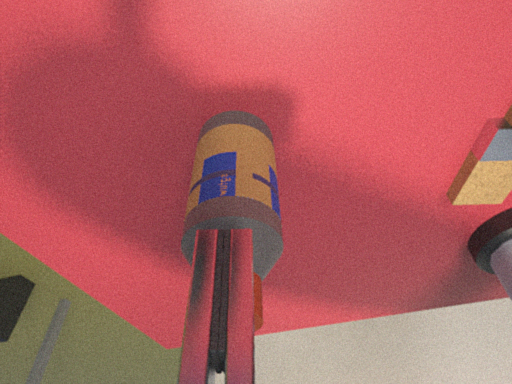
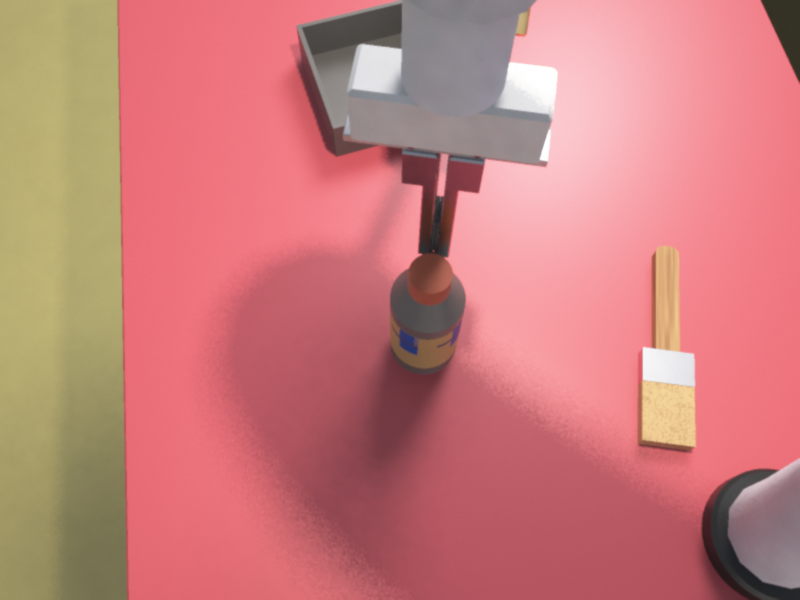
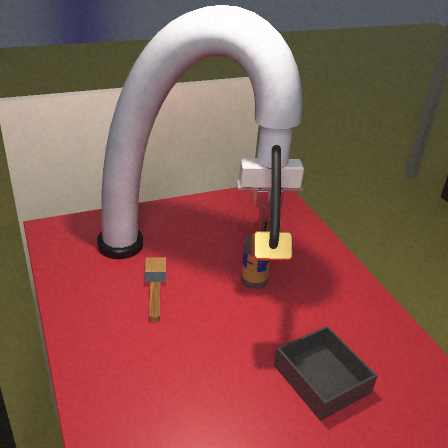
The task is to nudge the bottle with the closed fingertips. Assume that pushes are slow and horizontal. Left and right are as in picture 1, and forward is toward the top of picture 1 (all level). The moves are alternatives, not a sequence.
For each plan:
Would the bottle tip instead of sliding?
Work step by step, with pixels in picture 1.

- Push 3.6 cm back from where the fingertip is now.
Center of mass: [234, 199]
Path: [226, 244] to [230, 289]
The push is 10.7 cm up, and the edge of the base is 2.5 cm past the center of mass.
Tipping takes table friction over about 0.2, and most tables have more.
Answer: Yes

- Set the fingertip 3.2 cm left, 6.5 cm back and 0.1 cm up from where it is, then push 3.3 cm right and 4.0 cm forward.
Center of mass: [234, 199]
Path: [172, 320] to [232, 280]
The push is 10.8 cm up, and the edge of the base is 2.5 cm past the center of mass.
Tipping takes table friction over about 0.2, and most tables have more.
Answer: Yes
